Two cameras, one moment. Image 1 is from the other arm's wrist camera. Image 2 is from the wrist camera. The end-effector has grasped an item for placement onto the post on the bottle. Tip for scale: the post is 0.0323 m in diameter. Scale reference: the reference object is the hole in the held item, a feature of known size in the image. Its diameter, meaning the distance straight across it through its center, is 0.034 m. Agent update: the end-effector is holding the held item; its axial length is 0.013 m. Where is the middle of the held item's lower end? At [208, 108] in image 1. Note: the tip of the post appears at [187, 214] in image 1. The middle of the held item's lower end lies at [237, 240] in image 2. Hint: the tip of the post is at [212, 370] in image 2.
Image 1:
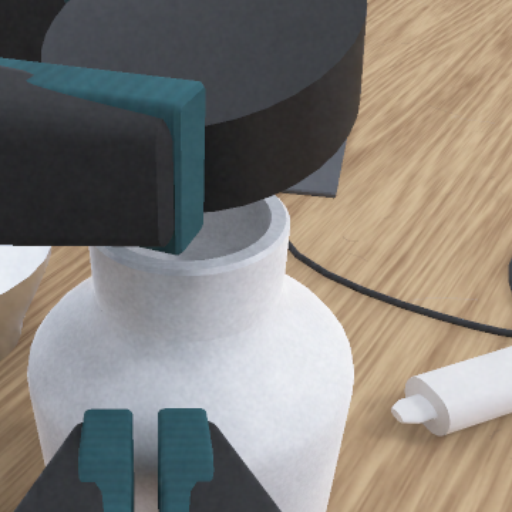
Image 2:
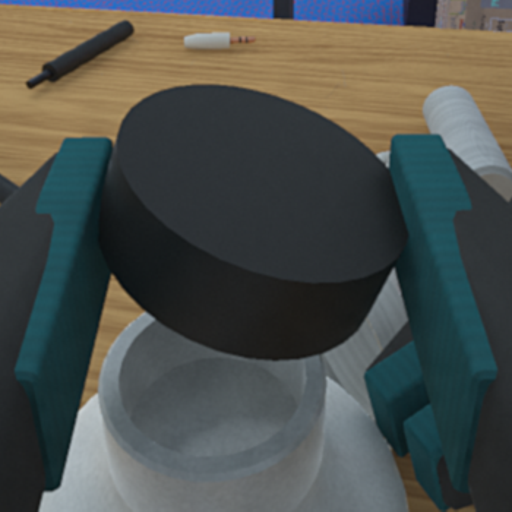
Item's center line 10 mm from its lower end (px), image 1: [198, 41]
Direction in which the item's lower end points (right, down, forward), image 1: [0.22, 0.54, 0.81]
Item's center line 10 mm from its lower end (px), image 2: [260, 184]
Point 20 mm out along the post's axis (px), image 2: [207, 260]
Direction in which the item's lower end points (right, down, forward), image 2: [-0.29, 0.84, 0.46]
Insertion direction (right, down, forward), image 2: [0.02, 0.89, 0.45]
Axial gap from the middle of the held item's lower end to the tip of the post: 19 mm
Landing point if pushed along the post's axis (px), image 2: [240, 343]
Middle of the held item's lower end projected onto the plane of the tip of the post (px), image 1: [206, 232]
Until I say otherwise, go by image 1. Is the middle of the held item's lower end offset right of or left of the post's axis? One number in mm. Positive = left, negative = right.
-3
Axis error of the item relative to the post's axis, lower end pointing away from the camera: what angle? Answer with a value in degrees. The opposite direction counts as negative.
16
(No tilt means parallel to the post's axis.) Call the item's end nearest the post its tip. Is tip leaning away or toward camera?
away
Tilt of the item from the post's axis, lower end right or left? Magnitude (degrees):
8 degrees right
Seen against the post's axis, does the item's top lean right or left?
Left
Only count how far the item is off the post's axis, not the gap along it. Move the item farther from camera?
Yes
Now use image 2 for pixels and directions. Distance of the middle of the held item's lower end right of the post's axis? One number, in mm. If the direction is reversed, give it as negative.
4
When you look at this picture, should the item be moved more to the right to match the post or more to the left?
left
